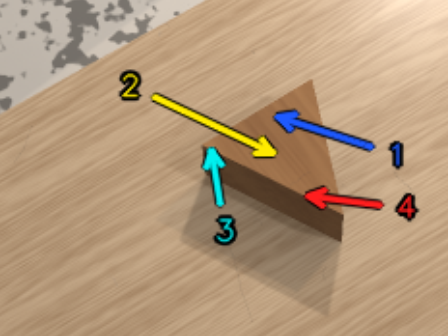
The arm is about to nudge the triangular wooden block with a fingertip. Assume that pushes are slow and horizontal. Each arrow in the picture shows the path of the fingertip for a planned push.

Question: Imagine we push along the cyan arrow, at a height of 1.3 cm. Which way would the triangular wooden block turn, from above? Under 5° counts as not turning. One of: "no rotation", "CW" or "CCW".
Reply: CW
